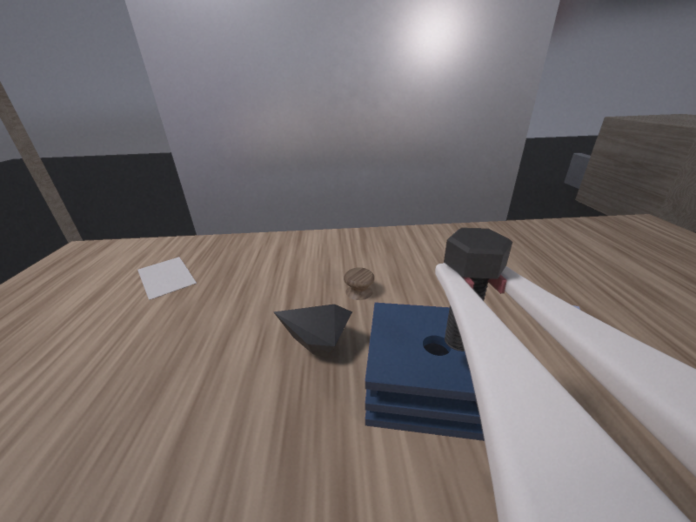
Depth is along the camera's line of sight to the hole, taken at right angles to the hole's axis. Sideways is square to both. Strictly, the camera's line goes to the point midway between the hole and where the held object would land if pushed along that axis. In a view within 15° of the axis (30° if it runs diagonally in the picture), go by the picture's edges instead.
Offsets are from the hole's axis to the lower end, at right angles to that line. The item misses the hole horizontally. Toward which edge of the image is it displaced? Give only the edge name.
right
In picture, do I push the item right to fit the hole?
No
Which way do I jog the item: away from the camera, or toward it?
away
